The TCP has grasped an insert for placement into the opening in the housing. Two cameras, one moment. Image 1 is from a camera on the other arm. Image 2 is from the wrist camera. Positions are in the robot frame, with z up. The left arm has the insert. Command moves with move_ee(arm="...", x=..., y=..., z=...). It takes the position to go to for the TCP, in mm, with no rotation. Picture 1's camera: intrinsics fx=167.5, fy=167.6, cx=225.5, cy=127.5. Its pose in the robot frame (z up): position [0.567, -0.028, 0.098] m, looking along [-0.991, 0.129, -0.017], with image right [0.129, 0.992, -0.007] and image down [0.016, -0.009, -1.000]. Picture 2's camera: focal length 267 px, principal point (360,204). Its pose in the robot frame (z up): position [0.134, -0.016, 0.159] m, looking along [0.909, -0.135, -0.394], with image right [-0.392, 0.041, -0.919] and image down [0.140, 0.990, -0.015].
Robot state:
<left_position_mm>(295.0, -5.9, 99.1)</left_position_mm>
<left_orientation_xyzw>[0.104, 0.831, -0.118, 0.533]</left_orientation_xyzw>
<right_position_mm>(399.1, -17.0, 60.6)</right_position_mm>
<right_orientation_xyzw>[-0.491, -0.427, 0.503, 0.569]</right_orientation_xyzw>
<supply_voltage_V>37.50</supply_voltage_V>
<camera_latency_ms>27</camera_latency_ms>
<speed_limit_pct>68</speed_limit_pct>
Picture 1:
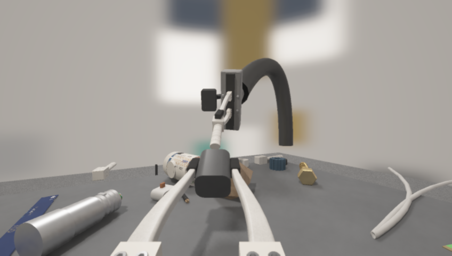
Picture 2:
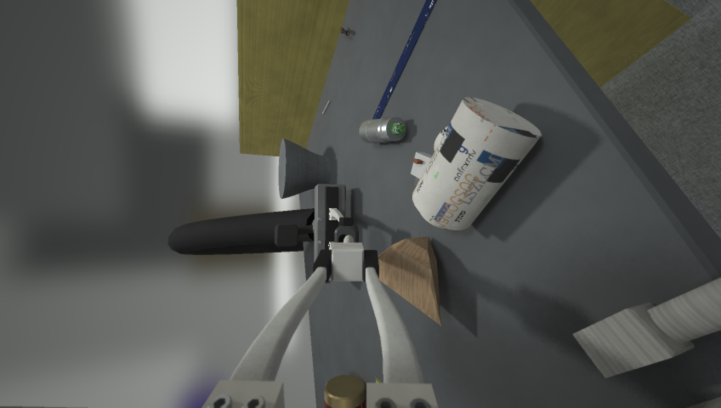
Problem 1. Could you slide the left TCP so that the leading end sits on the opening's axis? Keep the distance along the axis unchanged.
move_ee(arm="left", x=298.4, y=-3.4, z=105.8)
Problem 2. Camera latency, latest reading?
27 ms
